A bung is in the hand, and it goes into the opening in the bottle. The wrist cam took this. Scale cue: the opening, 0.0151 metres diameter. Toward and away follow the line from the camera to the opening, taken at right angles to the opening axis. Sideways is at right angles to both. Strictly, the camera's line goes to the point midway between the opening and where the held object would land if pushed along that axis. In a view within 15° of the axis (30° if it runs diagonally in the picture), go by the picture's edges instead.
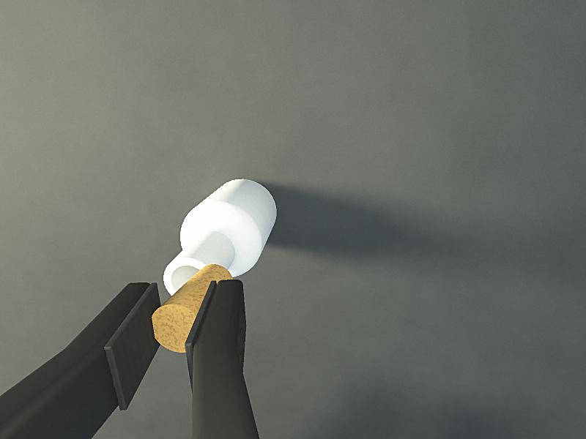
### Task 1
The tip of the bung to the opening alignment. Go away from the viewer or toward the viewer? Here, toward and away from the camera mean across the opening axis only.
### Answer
away
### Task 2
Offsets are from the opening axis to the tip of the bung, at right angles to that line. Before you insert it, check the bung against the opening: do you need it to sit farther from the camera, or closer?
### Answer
Farther
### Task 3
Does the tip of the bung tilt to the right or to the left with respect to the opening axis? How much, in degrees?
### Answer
4° right
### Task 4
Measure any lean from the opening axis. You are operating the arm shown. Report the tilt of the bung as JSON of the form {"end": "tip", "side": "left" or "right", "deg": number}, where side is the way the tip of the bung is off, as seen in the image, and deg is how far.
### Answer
{"end": "tip", "side": "right", "deg": 4}
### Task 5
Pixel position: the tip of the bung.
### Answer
(215, 281)
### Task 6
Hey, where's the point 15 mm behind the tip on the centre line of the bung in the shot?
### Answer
(198, 302)
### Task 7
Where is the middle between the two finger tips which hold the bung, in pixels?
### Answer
(188, 307)
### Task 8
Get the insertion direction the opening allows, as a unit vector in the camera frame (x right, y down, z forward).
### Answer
[0.06, -0.32, 0.94]
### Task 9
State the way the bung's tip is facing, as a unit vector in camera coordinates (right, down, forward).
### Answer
[0.12, -0.29, 0.95]
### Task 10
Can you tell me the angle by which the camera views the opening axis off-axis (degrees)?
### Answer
37
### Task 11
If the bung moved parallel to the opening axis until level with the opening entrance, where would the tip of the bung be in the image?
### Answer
(224, 266)
